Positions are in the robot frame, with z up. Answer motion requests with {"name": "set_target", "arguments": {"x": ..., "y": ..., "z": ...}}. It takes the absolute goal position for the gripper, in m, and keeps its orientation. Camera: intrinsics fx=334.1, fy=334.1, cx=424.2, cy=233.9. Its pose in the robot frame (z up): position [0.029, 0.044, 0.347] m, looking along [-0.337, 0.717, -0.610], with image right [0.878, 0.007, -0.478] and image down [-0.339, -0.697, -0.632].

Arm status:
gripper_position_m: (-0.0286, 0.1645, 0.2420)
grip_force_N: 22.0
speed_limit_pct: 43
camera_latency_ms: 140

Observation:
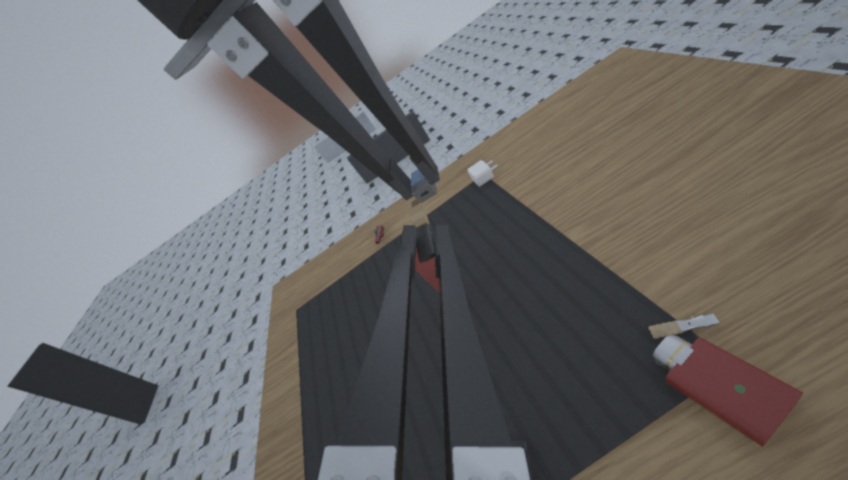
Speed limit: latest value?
43%
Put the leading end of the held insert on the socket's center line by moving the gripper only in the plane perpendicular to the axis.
{"name": "set_target", "arguments": {"x": -0.0256, "y": 0.1646, "z": 0.2359}}
